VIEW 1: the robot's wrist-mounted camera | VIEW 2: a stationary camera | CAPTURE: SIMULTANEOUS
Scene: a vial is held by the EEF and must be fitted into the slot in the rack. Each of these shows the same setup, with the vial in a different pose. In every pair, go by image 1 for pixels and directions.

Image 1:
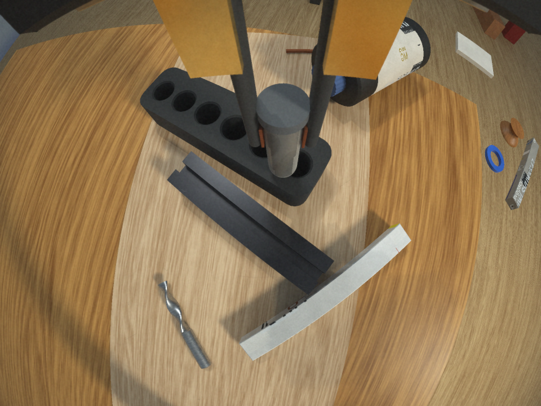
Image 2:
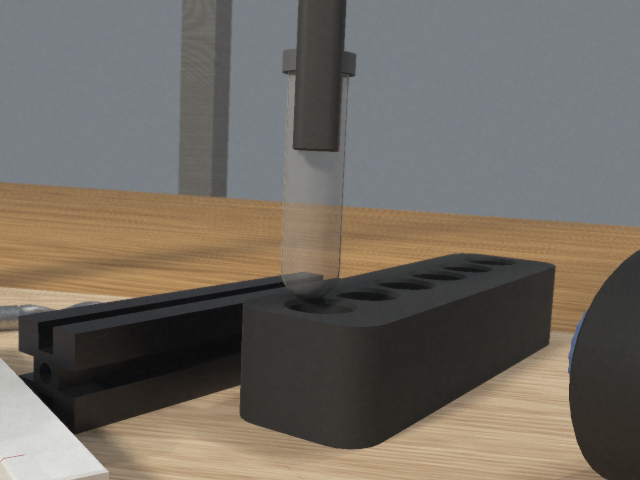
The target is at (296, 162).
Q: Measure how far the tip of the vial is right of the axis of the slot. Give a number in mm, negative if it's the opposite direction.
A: -10
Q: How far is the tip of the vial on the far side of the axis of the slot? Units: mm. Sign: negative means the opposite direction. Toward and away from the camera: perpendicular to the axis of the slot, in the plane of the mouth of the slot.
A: -6
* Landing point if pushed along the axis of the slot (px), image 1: (282, 168)

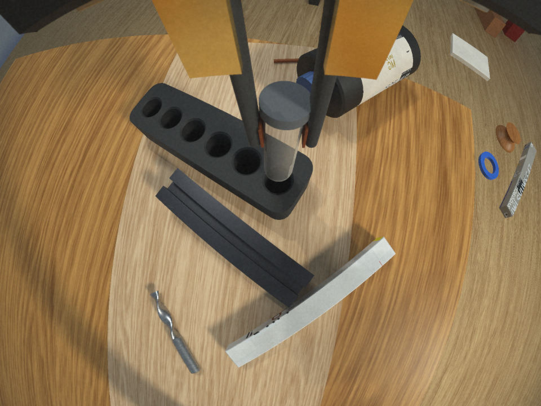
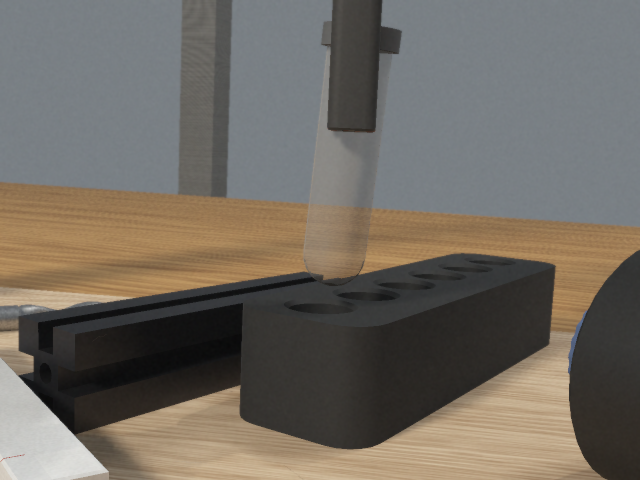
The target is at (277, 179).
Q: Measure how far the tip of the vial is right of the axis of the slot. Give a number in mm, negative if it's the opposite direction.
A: 0
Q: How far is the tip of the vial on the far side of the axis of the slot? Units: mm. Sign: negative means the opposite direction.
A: 3
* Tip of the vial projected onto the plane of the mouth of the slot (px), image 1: (277, 176)
